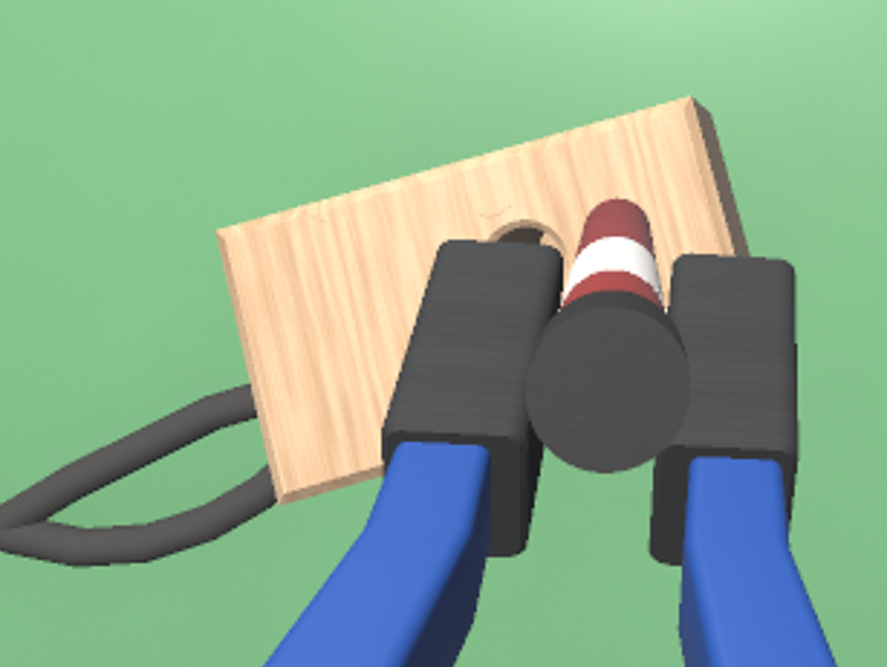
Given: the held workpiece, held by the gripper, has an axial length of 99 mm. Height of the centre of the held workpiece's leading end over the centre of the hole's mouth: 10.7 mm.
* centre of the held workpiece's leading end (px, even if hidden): [617, 231]
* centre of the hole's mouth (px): [523, 265]
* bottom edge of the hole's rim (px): [522, 303]
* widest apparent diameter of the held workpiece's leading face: 61 px
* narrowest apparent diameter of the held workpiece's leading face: 59 px
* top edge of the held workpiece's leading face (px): [617, 201]
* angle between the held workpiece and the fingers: 33°
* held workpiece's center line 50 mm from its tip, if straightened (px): [558, 250]
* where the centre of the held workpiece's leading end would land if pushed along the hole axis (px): [625, 228]
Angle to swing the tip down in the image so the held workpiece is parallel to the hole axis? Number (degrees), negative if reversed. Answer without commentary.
4
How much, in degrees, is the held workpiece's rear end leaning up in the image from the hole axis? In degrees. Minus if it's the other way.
-4
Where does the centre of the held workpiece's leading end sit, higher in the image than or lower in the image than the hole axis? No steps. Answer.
higher
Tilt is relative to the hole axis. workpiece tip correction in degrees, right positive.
6
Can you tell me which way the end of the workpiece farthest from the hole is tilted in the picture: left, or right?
Right
